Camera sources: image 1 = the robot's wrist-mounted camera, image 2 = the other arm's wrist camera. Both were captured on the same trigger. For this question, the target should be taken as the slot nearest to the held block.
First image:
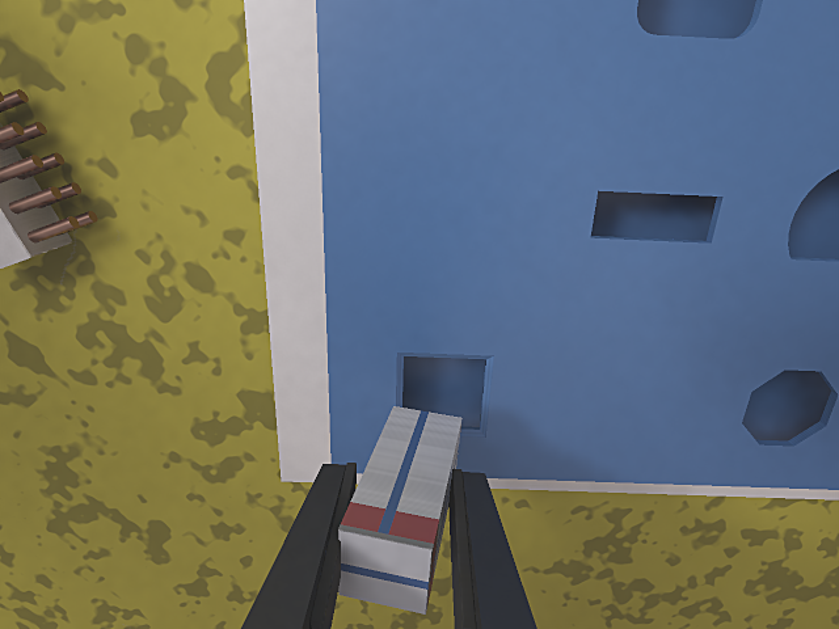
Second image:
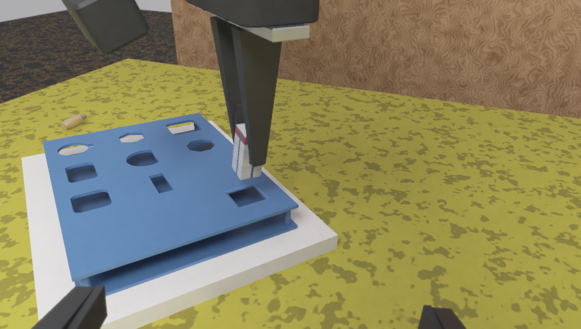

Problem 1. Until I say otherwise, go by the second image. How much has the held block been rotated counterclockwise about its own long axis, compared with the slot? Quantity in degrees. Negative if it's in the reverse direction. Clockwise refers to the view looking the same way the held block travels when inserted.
-2
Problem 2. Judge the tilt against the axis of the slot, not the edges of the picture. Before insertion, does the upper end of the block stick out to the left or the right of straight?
right
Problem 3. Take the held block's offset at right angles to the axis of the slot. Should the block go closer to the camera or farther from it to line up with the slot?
Farther
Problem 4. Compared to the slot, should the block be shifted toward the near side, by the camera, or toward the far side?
Toward the far side, 5 mm.
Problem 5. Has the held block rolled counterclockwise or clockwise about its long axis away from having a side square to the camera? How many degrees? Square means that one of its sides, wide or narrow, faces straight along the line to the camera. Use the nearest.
28° counterclockwise
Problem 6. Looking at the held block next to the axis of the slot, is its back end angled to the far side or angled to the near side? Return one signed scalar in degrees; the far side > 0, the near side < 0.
-9
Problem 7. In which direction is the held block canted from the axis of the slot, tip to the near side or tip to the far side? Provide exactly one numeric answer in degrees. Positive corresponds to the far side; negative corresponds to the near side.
9
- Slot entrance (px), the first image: (443, 396)
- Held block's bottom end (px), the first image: (425, 439)
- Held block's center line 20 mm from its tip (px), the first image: (403, 508)
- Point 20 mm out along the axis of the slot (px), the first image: (445, 443)
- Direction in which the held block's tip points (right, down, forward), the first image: [0.18, -0.40, 0.90]
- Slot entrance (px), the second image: (246, 194)
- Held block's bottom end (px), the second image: (246, 171)
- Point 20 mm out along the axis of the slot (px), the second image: (245, 169)
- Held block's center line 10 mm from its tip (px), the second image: (247, 159)
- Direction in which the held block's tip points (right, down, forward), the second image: [-0.16, 0.79, 0.60]
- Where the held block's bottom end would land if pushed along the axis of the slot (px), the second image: (247, 198)
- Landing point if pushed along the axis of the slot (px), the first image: (425, 390)
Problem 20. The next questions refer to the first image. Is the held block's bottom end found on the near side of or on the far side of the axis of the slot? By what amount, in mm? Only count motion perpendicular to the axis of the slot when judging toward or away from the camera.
2 mm to the near side
